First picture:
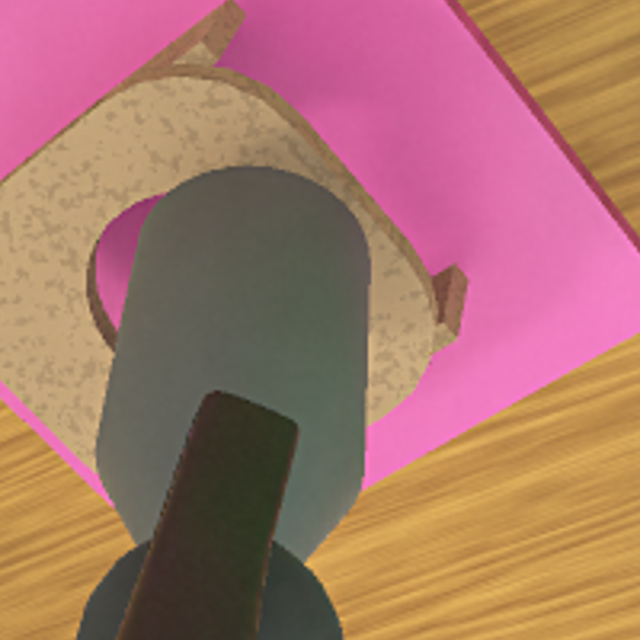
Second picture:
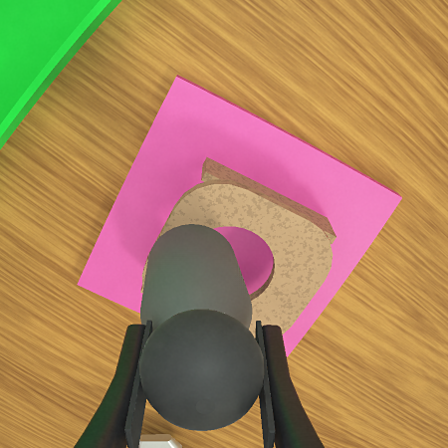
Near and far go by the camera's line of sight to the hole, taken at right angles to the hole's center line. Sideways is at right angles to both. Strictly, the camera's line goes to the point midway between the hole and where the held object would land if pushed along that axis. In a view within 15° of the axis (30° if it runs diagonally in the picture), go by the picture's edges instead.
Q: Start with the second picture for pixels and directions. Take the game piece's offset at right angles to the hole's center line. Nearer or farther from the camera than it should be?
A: nearer

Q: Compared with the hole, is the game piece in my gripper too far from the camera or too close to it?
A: It's too close to the camera.

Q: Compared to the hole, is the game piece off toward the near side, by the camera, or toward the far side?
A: Toward the near side, 3.4 mm.

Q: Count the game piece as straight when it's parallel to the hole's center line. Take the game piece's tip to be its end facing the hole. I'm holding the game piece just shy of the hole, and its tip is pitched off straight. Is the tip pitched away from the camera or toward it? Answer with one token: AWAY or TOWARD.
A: AWAY

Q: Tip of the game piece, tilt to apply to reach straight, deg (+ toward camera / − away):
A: 10°

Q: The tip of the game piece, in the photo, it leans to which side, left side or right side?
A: left

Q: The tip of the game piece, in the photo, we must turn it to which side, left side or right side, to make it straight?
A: right

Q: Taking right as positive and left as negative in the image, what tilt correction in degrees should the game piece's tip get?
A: 4°

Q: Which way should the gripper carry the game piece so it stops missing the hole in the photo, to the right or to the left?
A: It should carry it to the right.

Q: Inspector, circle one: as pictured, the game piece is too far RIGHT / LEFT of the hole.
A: Left
